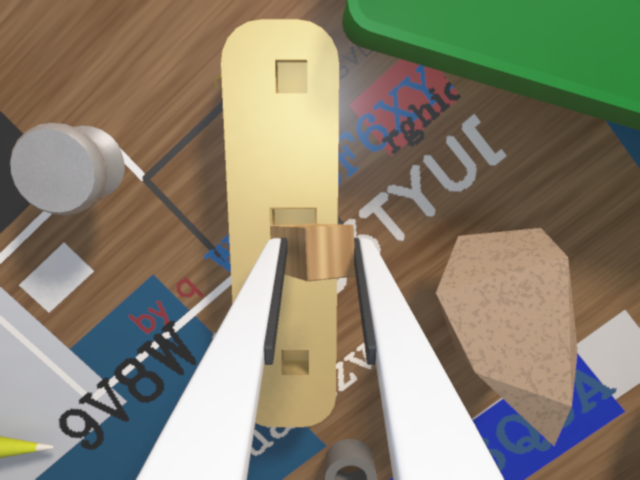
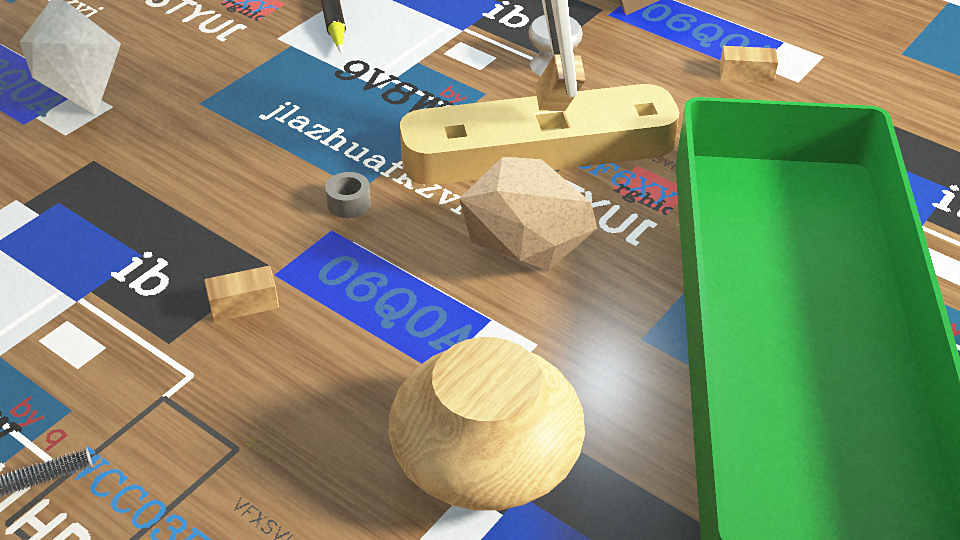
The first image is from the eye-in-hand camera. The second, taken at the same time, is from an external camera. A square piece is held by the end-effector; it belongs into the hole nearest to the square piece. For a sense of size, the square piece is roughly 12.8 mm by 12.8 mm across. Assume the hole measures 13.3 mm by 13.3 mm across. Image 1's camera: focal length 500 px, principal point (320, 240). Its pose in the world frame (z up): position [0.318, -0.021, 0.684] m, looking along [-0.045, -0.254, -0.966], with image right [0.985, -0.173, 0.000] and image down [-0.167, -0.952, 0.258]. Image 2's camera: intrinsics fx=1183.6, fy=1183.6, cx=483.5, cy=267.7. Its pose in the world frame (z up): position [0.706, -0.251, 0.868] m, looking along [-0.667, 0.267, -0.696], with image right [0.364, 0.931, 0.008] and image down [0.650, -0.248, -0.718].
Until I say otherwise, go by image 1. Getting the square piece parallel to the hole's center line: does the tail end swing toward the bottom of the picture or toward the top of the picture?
Down

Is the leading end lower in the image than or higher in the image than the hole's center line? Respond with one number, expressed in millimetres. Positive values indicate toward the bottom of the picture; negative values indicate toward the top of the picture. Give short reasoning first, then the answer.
Leading end at (291, 246), hole at (293, 230)
Gap along the axis ≈ 12.5 mm
Pushed straight in, it lands at (293, 235)
Its miss has a component of 5.4 px toward the bottom of the picture
Scale that way ≈ 3.1 px/mm
Offset = 5.4 / 3.1 = 1.7 mm
=> +1.7

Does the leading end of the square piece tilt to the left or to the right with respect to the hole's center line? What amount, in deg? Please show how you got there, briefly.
Leading end at (291, 246)
20 mm back along its center line: (319, 250)
If it were straight, that would be at (287, 268)
The difference has a component of 32.0 px to the right
At about 3.97 px/mm, that's 32.0 / 3.97 = 8.1 mm
Its tail end leans asin(8.1 / 20) = 24° that way, so its leading end points to the left
=> 24° left

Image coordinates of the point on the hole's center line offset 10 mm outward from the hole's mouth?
(291, 238)

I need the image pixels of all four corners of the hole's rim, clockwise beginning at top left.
(271, 209), (314, 209), (314, 250), (272, 250)

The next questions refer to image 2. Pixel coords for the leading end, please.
(549, 99)

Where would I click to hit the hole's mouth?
(552, 120)

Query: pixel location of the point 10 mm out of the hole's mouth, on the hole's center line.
(553, 102)

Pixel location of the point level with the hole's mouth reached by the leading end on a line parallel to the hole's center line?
(548, 120)
